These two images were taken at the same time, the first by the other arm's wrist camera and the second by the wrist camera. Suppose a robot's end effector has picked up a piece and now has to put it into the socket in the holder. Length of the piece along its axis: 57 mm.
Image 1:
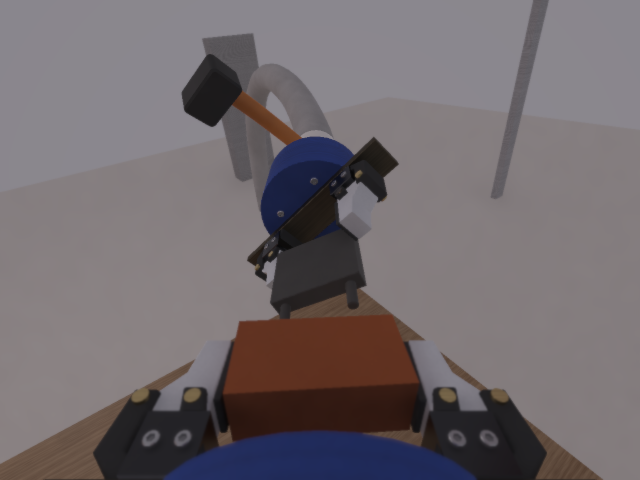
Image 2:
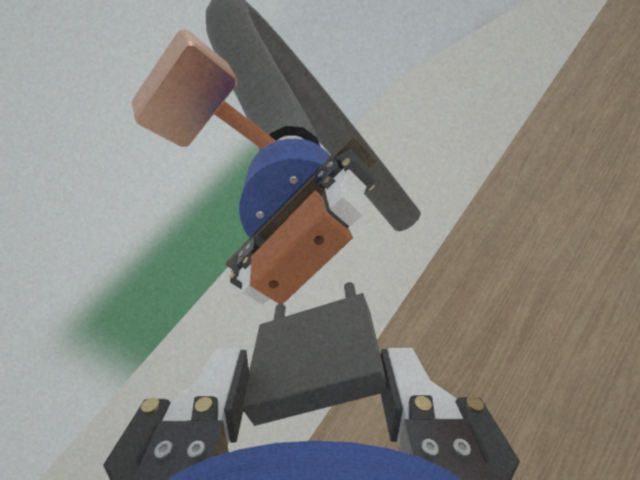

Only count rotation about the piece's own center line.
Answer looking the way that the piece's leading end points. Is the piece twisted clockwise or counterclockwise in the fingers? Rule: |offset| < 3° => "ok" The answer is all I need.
counterclockwise
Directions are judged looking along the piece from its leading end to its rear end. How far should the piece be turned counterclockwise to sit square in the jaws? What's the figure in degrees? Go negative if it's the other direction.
21
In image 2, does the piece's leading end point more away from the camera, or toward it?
away
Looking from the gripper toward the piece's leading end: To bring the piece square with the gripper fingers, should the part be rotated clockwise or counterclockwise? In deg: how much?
clockwise, 21°
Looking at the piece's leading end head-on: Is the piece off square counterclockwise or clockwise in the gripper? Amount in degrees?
clockwise, 21°
